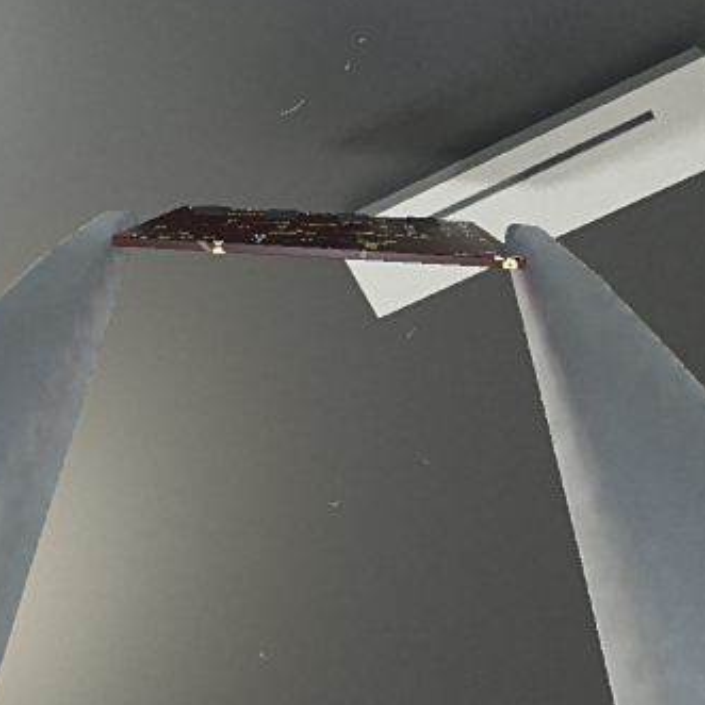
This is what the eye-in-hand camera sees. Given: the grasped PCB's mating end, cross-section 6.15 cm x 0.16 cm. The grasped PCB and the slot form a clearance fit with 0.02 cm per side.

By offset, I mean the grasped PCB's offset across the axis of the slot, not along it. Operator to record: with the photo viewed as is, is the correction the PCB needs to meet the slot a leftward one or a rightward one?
Rightward
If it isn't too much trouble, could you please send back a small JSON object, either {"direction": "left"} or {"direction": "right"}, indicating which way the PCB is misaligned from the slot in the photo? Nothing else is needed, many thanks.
{"direction": "left"}
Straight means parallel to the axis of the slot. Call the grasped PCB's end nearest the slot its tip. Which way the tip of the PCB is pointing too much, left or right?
It points too much to the left.
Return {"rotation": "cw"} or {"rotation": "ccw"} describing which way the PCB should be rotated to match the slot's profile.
{"rotation": "ccw"}
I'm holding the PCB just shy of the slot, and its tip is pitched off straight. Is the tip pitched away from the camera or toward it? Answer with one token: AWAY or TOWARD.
AWAY
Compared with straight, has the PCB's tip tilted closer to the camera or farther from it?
Farther from the camera.
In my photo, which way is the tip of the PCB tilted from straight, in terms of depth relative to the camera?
Away from the camera
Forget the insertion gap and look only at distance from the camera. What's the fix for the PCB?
Move it toward the camera.
